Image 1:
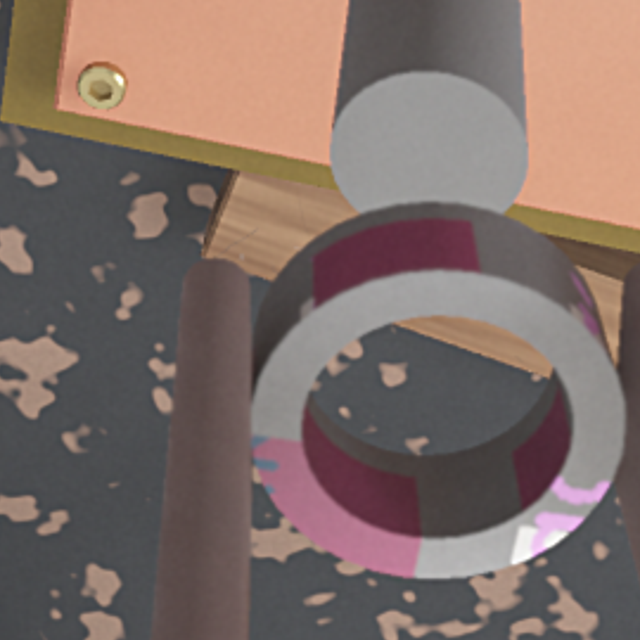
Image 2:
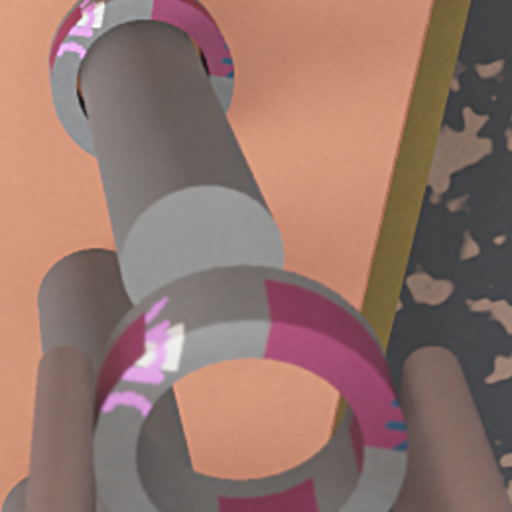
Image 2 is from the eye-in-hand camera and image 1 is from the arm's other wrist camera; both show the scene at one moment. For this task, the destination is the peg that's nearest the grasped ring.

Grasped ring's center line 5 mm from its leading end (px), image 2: [246, 431]
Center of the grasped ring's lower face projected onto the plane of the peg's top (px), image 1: [433, 158]
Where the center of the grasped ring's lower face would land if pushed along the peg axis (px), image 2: [198, 261]
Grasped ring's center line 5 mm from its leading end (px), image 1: [433, 400]

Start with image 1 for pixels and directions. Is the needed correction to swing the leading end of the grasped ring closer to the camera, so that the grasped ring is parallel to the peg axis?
Yes

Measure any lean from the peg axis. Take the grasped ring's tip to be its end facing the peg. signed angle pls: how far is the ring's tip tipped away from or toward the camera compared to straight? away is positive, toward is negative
+4°
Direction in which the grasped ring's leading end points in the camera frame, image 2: [0.03, -0.34, 0.94]
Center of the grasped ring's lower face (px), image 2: [241, 391]

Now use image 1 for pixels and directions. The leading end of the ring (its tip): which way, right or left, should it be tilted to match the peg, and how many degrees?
Right, 6°

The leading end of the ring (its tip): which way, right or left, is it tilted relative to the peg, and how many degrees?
Left, 6°
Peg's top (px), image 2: [203, 261]
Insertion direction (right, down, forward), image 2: [-0.07, -0.28, 0.96]
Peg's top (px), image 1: [428, 157]
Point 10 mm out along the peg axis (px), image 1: [425, 236]
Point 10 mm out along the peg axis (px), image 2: [221, 315]
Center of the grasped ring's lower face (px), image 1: [427, 350]
